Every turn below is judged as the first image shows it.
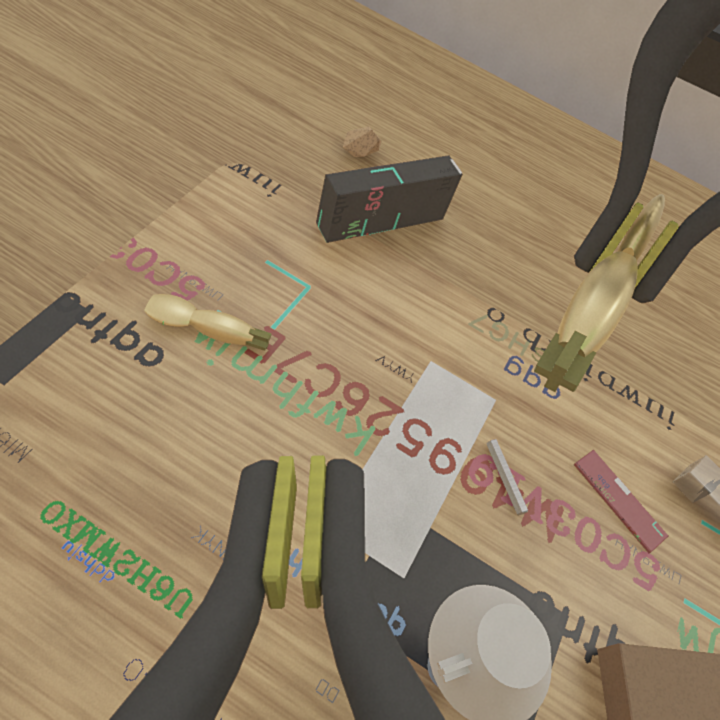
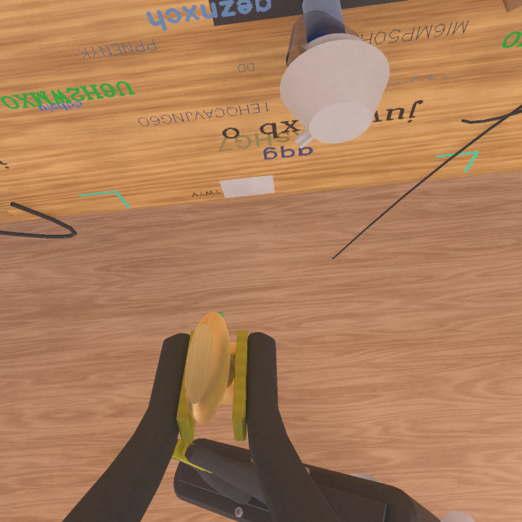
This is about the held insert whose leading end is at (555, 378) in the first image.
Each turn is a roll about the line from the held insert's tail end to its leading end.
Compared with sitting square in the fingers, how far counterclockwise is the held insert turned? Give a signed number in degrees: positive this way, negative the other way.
6
